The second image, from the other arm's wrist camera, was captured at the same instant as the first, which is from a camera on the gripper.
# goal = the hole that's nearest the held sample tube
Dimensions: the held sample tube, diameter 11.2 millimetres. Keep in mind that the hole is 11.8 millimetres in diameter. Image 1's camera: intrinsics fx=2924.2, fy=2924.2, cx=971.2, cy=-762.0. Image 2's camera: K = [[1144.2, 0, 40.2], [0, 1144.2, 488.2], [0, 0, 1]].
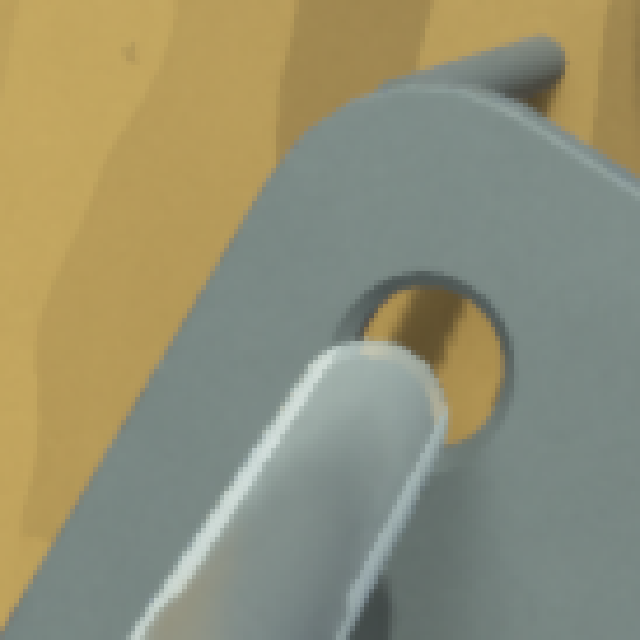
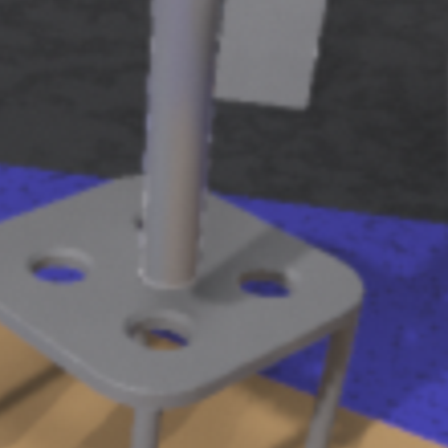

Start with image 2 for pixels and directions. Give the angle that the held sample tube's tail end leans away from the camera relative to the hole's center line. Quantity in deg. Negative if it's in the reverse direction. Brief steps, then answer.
Tip at (169, 280)
30 mm back along its center line: (180, 113)
If it were straight, that would be at (185, 125)
The difference has a component of 14.3 px away from the camera
At about 2.43 px/mm, that's 14.3 / 2.43 = 5.9 mm
Its tail end leans asin(5.9 / 30) = 11° that way, so its tip points towards the camera
=> 11
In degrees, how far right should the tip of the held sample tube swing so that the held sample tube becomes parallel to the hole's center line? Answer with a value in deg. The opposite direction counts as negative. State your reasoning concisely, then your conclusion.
Tip at (169, 280)
30 mm back along its center line: (180, 113)
If it were straight, that would be at (185, 125)
The difference has a component of 6.7 px left
At about 5.89 px/mm, that's 6.7 / 5.89 = 1.1 mm
Its tail end leans asin(1.1 / 30) = 2° that way, so its tip points right
=> -2
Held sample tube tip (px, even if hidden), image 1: (372, 414)
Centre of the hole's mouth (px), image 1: (420, 372)
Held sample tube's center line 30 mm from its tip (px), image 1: (258, 609)
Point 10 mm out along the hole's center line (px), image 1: (379, 399)
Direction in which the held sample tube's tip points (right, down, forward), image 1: [0.02, 0.01, 1.00]
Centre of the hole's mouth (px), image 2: (160, 328)
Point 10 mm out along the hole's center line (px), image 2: (165, 283)
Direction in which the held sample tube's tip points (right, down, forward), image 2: [-0.01, 0.87, 0.50]
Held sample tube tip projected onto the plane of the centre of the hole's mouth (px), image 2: (164, 326)
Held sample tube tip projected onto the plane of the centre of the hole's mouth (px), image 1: (414, 386)
